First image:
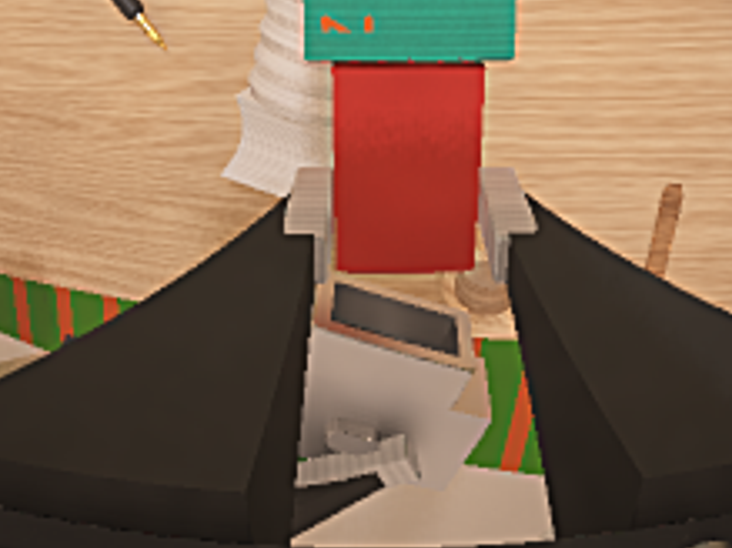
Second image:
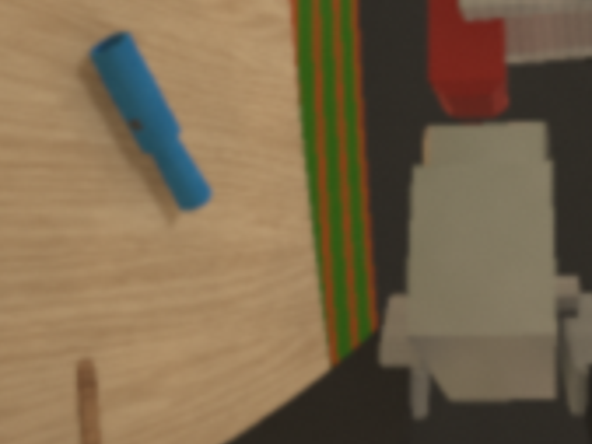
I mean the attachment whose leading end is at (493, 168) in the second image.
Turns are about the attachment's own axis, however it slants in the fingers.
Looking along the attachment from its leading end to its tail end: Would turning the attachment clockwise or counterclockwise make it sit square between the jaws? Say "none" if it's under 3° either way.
counterclockwise

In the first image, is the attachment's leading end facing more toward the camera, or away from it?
toward

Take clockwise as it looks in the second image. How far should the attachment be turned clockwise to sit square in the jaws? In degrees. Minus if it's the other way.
+5.7
